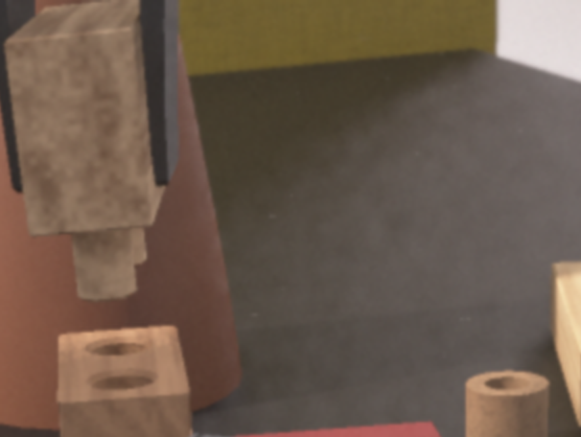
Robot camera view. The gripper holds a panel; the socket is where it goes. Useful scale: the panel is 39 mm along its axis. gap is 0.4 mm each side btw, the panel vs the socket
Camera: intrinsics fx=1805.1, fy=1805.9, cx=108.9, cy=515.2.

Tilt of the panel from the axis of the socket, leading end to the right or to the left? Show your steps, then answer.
Leading end at x=113, y=279
30 mm back along its center line: x=91, y=78
If it were straight, that would be at x=98, y=77
The difference has a component of 7.8 px to the left
At about 6.89 px/mm, that's 7.8 / 6.89 = 1.1 mm
Its top leans asin(1.1 / 30) = 2° that way, so its leading end points to the right
Answer: Right

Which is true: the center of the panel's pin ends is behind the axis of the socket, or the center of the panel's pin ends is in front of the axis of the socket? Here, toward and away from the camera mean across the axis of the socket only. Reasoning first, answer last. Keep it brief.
Leading end at x=113, y=279, socket at x=120, y=362
Gap along the axis ≈ 14.1 mm
Pushed straight in, it lands at x=120, y=368
Its miss has a component of 6.9 px toward the viewer
Scale that way ≈ 1.82 px/mm
Offset = 6.9 / 1.82 = 3.8 mm
Answer: In front

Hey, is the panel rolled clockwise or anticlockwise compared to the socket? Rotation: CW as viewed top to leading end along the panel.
Clockwise

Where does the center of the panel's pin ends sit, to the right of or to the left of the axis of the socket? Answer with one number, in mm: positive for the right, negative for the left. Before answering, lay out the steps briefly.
Leading end at x=113, y=279, socket at x=120, y=362
Gap along the axis ≈ 14.1 mm
Pushed straight in, it lands at x=120, y=368
Its miss has a component of 0.6 px to the left
Scale that way ≈ 6.45 px/mm
Offset = 0.6 / 6.45 = 0.1 mm
Answer: -0.1
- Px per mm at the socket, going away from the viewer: 1.8
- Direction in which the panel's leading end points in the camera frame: [0.11, 0.93, 0.36]
